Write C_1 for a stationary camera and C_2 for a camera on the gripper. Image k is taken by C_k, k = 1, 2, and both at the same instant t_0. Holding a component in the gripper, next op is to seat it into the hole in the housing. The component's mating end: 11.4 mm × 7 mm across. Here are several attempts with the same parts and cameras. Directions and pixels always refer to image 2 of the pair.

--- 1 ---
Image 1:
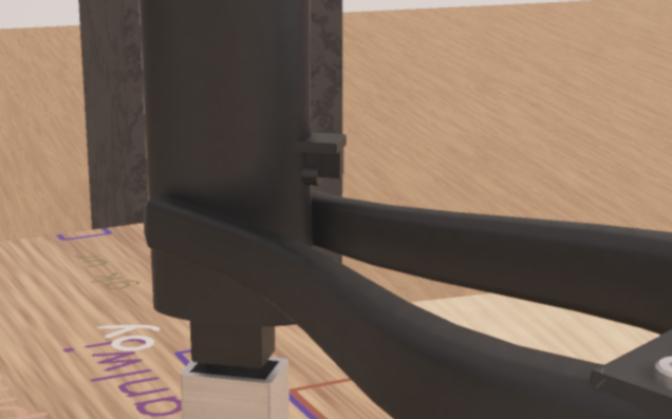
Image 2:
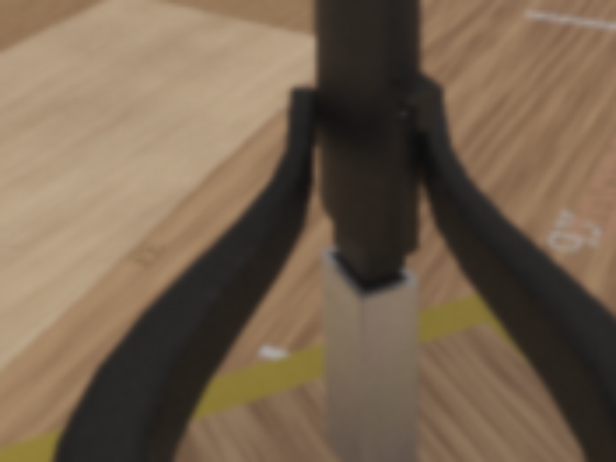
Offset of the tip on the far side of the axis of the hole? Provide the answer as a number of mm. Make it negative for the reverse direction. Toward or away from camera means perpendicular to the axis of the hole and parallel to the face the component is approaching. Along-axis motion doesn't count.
0
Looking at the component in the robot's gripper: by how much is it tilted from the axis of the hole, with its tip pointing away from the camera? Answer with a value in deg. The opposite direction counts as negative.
0
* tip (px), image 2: [368, 257]
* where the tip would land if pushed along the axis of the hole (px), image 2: [368, 265]
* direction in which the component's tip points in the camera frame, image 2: [0.02, 0.92, 0.39]

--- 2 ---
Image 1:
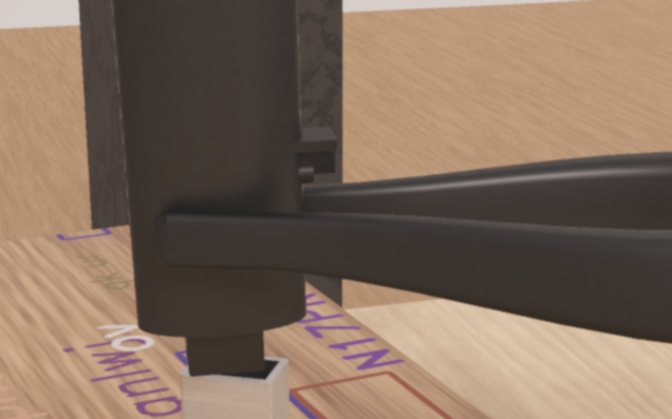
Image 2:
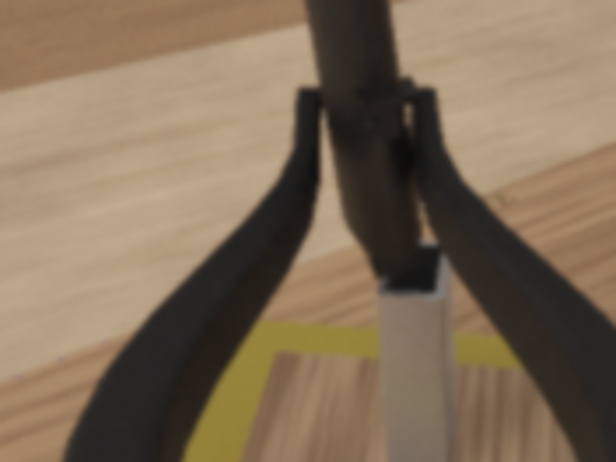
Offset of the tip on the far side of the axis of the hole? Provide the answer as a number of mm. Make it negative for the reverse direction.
1
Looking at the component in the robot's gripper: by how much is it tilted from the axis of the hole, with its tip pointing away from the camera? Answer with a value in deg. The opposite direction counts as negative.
0
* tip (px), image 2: [387, 254]
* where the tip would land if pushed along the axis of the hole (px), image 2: [387, 265]
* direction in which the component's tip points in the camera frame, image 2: [0.15, 0.90, 0.42]

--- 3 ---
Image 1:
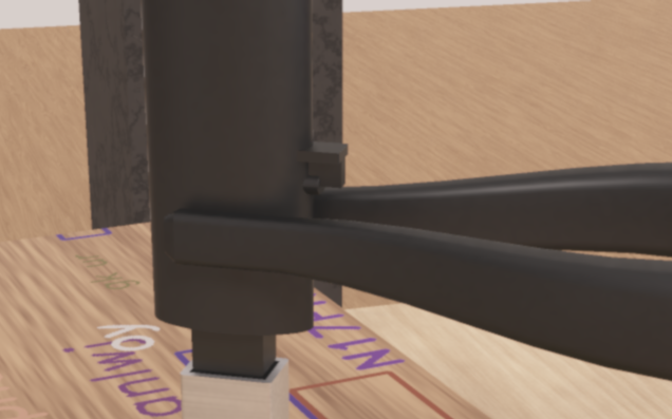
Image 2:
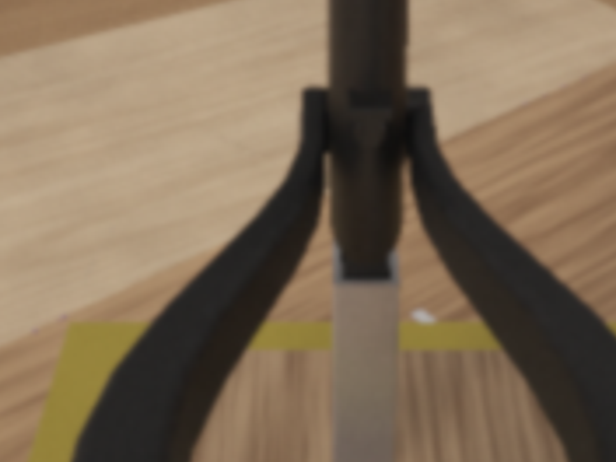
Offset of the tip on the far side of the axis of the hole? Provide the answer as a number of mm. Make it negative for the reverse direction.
0
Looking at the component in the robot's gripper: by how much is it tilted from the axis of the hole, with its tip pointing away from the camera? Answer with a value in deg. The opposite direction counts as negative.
0
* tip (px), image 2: [365, 255]
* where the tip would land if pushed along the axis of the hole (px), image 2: [365, 255]
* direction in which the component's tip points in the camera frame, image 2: [0.00, 0.90, 0.44]

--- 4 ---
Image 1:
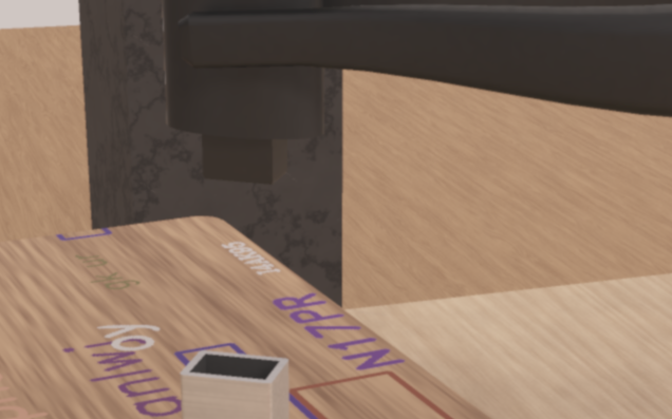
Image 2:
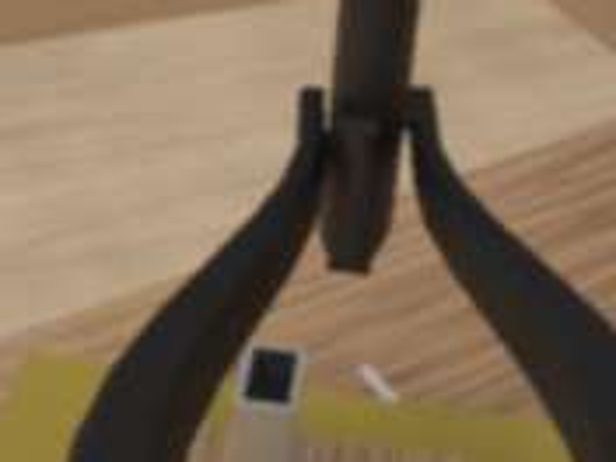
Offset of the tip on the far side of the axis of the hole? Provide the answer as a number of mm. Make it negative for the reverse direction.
1
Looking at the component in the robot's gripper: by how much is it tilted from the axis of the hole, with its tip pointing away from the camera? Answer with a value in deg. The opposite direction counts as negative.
0
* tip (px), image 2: [352, 251]
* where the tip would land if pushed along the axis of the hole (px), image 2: [338, 378]
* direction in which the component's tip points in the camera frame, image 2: [-0.08, 0.87, 0.49]

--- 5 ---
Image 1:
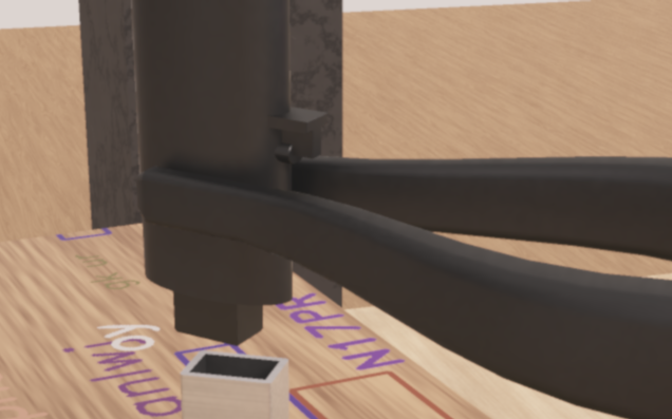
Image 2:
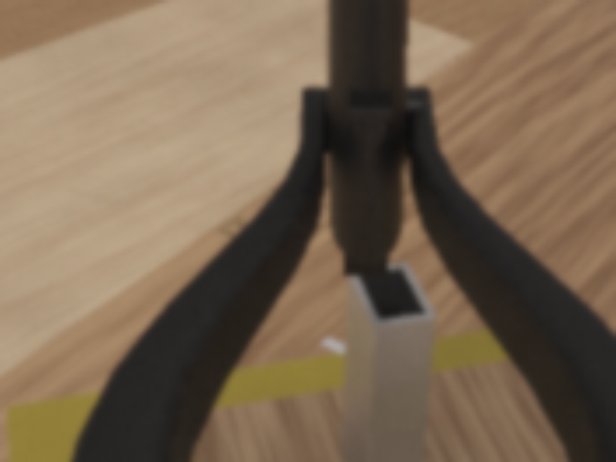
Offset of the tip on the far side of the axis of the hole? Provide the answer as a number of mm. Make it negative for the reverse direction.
-1
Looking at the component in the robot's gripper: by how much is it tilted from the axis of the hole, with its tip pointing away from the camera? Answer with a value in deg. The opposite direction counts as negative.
1
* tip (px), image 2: [365, 255]
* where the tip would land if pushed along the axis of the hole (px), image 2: [363, 293]
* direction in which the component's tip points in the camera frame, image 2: [0.00, 0.90, 0.44]
